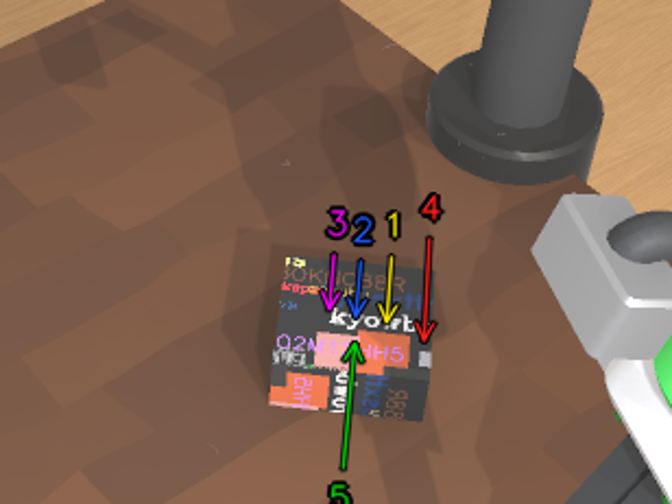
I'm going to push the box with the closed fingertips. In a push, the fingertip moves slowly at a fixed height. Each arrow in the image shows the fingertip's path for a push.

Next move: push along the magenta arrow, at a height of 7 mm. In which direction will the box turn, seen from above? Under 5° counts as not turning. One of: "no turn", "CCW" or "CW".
CCW
